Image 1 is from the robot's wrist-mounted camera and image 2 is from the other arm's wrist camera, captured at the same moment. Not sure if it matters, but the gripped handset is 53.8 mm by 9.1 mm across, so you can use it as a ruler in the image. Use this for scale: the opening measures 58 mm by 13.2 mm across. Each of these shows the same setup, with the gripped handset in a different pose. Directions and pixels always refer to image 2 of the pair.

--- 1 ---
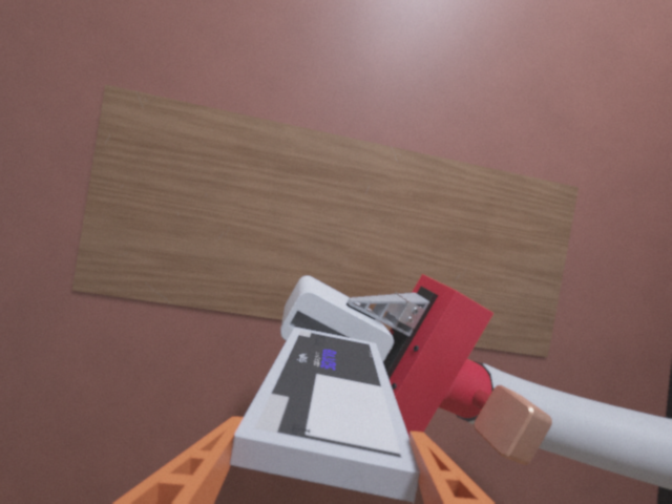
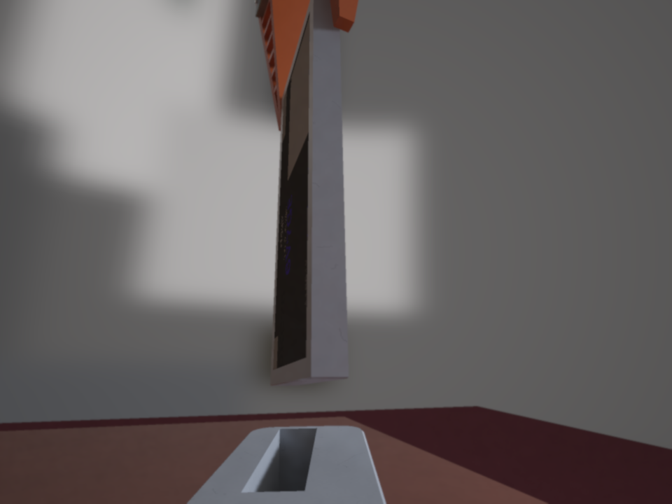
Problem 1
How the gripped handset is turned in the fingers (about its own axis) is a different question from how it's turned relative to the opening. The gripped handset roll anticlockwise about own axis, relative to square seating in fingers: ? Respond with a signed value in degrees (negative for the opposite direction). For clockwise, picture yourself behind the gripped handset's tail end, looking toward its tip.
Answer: -7

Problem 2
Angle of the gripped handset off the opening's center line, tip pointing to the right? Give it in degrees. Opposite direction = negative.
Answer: -1

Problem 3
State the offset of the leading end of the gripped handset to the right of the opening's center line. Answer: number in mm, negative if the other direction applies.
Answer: 3.5

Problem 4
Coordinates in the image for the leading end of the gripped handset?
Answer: (301, 382)

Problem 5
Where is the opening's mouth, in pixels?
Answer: (288, 451)

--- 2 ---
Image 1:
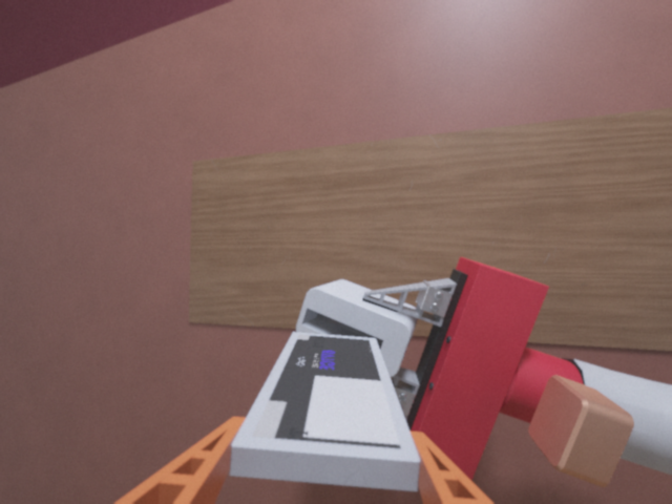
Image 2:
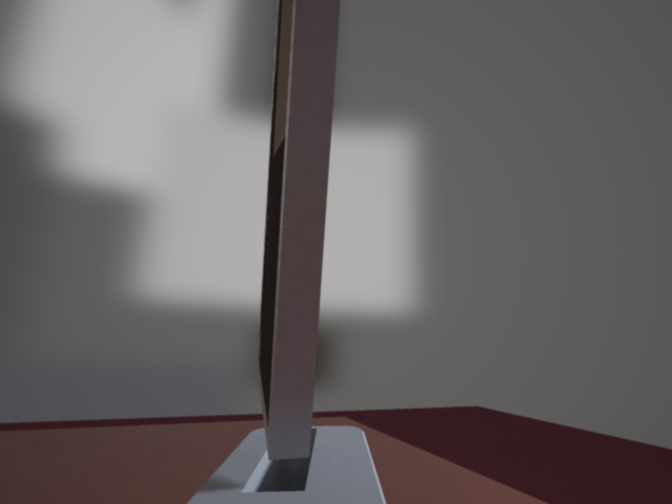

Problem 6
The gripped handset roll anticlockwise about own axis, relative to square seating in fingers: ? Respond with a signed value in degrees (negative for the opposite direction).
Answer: 0

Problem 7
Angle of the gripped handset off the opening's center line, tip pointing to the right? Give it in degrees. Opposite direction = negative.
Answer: -3

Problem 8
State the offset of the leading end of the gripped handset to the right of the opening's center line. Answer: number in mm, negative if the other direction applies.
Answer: -3.4

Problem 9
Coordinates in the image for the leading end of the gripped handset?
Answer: (277, 403)

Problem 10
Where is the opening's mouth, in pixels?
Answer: (288, 451)

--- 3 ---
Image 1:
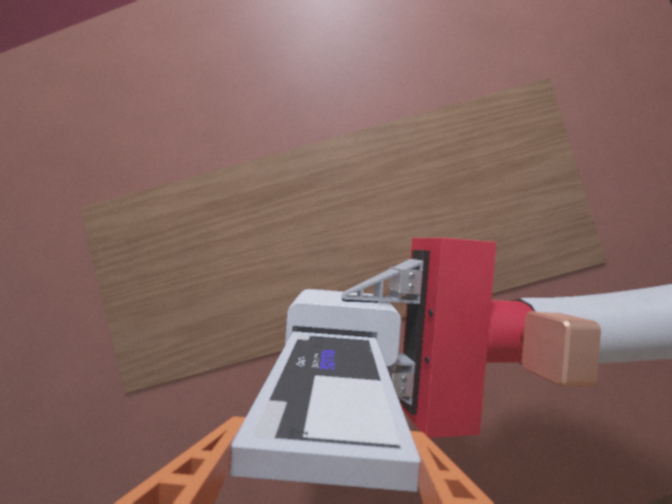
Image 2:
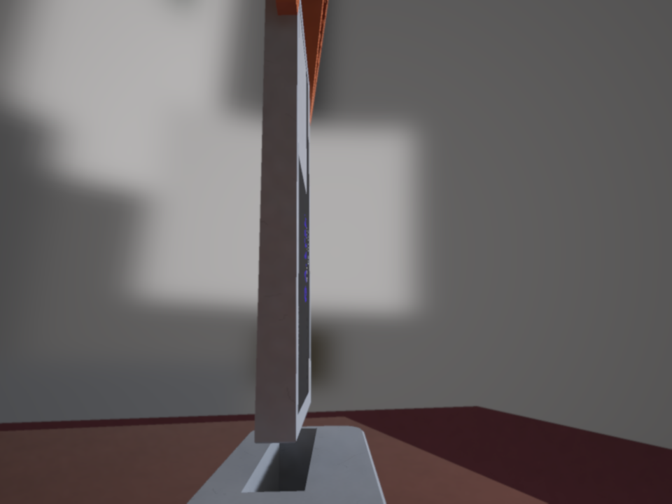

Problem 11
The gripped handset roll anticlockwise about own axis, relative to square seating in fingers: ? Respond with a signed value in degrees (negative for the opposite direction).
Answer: 0

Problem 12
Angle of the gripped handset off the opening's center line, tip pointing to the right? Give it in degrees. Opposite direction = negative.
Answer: 0

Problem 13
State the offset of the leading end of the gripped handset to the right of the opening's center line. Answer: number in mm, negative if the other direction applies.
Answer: 0.0

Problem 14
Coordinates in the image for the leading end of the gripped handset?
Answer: (289, 418)

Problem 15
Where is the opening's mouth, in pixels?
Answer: (288, 451)
